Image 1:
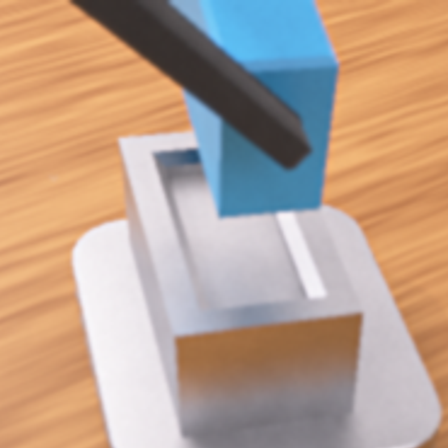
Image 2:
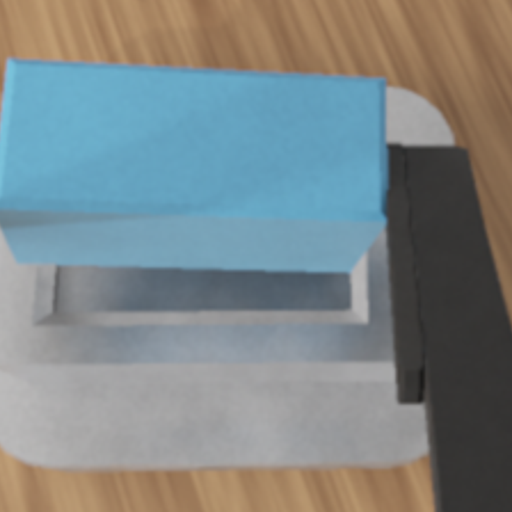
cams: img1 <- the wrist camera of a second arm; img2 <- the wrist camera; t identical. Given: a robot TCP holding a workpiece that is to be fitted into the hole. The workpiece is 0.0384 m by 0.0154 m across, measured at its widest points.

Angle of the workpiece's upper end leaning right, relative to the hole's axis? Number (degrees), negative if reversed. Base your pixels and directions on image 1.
2

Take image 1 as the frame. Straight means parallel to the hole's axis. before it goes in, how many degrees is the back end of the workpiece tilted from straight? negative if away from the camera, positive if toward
+8°

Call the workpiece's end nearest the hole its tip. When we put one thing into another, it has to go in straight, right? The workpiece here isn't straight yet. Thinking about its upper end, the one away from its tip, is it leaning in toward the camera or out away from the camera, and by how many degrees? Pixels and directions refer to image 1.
In toward the camera, 8 degrees.

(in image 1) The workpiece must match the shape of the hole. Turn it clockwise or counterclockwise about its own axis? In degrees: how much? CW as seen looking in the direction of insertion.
0 degrees
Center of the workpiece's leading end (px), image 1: (242, 129)
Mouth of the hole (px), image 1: (233, 219)
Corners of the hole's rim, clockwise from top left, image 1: (164, 157), (254, 148), (310, 289), (210, 301)
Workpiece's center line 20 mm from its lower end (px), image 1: (247, 10)
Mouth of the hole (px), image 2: (203, 247)
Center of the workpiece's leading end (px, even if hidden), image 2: (190, 205)
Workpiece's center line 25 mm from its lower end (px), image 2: (197, 140)
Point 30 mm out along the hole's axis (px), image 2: (174, 186)
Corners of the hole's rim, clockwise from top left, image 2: (59, 188), (351, 187), (352, 307), (48, 310)
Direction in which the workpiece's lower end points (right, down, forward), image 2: [-0.16, 0.38, 0.91]
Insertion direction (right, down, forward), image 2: [-0.02, 0.37, 0.93]
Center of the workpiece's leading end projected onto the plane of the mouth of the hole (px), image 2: (204, 236)
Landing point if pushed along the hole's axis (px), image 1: (242, 219)
